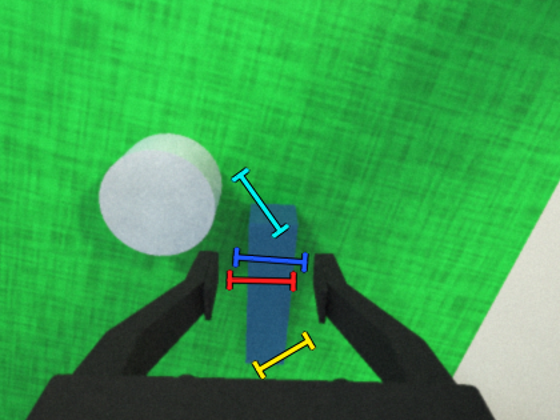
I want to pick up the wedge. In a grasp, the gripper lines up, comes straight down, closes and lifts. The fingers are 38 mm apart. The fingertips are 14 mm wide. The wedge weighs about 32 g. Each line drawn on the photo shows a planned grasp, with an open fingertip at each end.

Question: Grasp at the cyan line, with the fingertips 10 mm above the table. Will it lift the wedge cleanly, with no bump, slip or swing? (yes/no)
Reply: no
